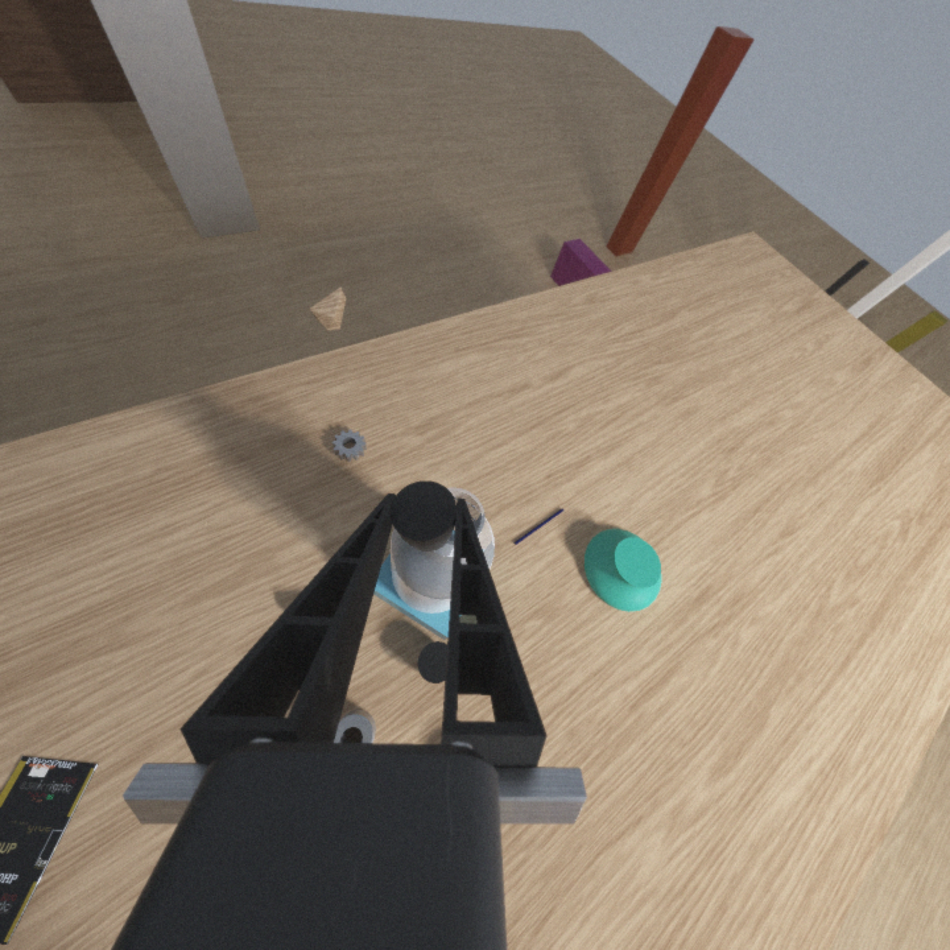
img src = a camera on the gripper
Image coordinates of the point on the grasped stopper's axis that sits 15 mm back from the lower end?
(425, 517)
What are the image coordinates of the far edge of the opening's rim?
(462, 492)
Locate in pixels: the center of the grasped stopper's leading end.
(428, 529)
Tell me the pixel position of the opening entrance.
(455, 515)
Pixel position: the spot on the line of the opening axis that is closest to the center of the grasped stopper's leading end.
(456, 512)
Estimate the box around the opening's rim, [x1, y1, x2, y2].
[428, 490, 481, 541]
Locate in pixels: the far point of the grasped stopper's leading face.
(435, 508)
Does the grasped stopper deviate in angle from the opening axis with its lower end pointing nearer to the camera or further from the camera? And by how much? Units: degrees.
1° nearer
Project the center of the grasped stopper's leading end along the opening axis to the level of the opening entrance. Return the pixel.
(428, 531)
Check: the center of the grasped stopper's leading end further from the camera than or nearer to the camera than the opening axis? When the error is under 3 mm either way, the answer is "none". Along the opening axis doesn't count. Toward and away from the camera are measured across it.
Nearer
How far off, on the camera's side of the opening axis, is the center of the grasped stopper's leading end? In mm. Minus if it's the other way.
12.6
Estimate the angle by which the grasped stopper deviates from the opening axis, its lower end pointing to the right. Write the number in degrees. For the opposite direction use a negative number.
11
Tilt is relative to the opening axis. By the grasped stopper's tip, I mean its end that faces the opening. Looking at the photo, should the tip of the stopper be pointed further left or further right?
It should be pointed further left.
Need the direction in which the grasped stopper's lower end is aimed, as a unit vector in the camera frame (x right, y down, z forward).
[-0.03, 0.51, 0.86]
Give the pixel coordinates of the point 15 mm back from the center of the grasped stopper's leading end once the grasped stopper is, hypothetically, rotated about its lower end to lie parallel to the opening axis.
(431, 519)
